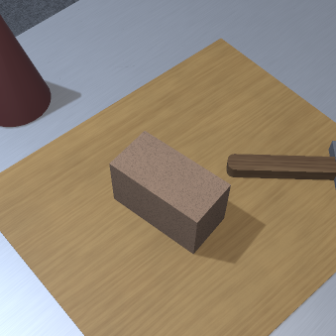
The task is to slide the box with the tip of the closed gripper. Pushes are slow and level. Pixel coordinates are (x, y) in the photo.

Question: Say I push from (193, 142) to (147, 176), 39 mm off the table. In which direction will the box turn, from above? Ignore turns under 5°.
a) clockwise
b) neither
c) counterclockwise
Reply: c
